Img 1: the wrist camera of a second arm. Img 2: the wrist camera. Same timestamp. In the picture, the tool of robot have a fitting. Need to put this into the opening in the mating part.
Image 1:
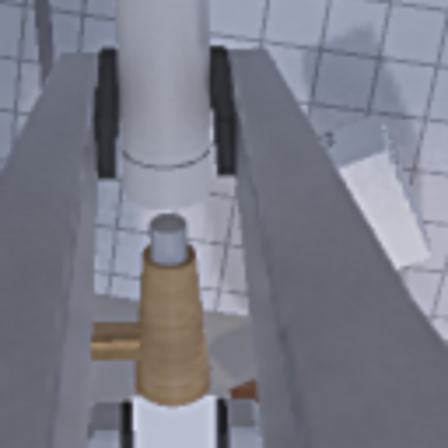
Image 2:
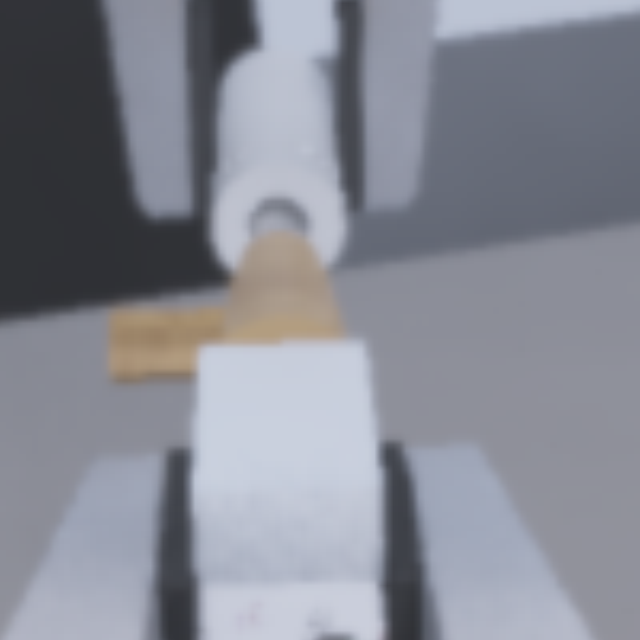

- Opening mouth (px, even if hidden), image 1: (167, 186)
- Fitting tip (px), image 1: (168, 223)
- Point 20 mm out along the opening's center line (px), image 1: (170, 307)
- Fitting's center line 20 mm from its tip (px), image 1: (171, 339)
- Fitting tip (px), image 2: (279, 250)
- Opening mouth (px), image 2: (278, 227)
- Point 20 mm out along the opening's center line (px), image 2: (281, 314)
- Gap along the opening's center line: 5.8 mm
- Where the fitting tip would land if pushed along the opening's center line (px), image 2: (278, 227)
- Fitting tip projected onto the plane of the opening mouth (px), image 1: (167, 186)
